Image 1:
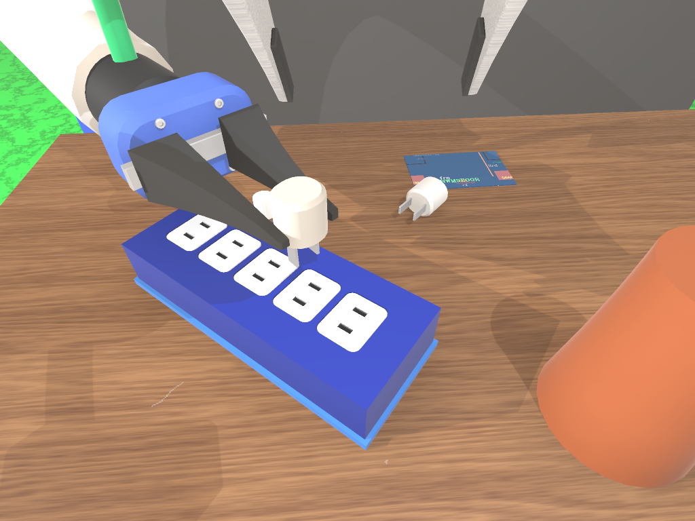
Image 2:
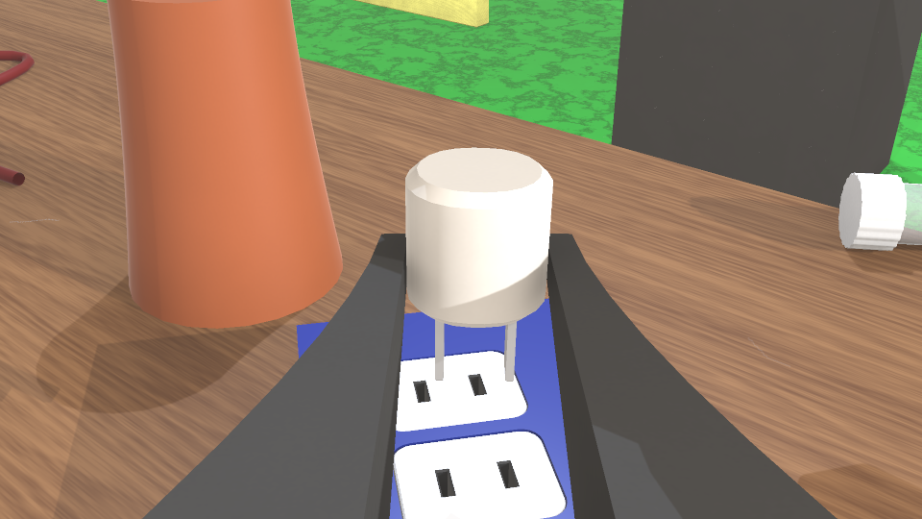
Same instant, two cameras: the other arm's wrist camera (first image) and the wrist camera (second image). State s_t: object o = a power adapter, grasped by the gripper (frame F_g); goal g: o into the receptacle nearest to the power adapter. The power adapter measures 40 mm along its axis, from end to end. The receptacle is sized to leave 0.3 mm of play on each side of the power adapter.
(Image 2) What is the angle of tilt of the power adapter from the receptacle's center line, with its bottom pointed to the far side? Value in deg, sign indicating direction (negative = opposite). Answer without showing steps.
-1

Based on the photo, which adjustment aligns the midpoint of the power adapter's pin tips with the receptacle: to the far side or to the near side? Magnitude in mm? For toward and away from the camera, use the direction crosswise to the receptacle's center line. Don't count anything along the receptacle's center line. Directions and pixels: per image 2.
far side, 0.3 mm

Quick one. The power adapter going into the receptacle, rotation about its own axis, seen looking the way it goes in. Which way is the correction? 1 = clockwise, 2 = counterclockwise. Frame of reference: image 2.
2

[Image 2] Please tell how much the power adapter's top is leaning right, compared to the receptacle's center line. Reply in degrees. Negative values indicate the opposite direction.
1
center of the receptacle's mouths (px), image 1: (307, 293)
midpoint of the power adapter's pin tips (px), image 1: (304, 257)
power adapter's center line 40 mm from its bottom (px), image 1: (297, 190)
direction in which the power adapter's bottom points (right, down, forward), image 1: [0.00, 0.69, 0.73]
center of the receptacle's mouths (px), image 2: (476, 478)
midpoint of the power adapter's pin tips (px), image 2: (474, 372)
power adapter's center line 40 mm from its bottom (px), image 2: (479, 170)
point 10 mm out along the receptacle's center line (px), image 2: (477, 439)
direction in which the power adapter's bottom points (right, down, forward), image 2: [-0.01, 0.88, 0.47]
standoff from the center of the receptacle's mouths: 26.3 mm
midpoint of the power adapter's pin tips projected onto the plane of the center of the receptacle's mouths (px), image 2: (473, 479)
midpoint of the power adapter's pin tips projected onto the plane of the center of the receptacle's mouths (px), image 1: (307, 292)

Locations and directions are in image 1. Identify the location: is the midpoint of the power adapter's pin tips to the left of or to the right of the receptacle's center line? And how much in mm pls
right, 0.4 mm
